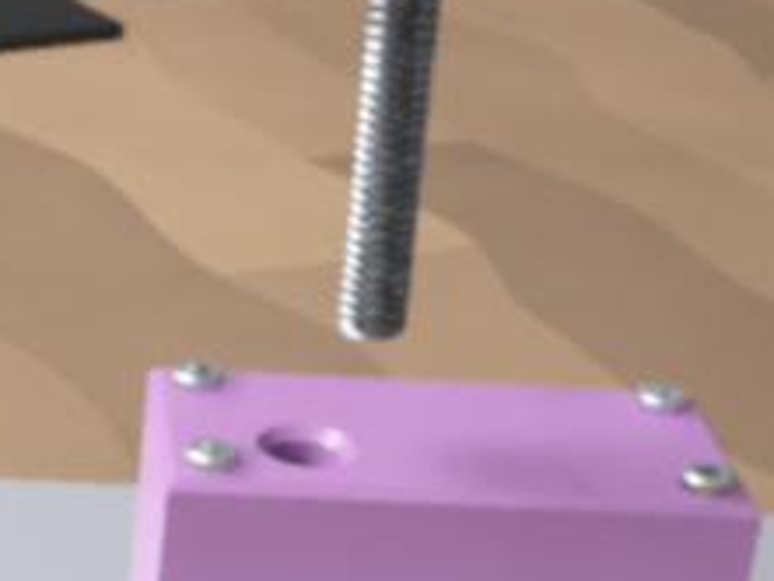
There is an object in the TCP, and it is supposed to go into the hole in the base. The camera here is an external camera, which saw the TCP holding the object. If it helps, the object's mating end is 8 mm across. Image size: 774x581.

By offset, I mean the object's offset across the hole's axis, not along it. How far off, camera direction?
1.5 mm too close to the camera.
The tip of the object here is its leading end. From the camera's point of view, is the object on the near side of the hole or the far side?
The near side.
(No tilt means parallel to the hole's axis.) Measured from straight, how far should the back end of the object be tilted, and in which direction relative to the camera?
6°, away from the camera
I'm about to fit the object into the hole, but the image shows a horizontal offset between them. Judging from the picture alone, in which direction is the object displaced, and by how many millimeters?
Right, 5.8 mm.
